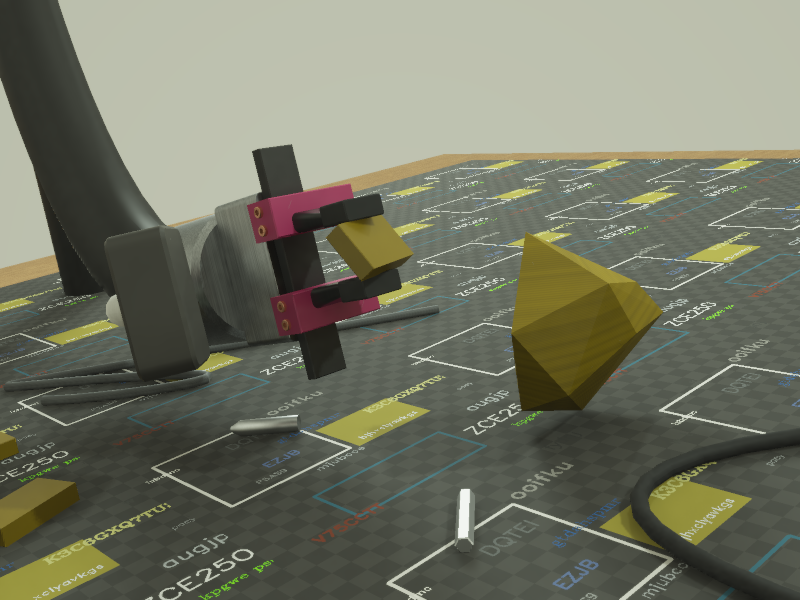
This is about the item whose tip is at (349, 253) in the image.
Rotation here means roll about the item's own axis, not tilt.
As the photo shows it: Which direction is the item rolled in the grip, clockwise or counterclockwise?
Counterclockwise
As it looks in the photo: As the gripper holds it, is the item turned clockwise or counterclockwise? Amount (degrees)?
Counterclockwise, 28°
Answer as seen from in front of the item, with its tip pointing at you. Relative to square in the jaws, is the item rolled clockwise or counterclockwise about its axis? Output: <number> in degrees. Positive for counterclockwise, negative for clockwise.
28
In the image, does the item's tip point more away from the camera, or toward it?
Toward
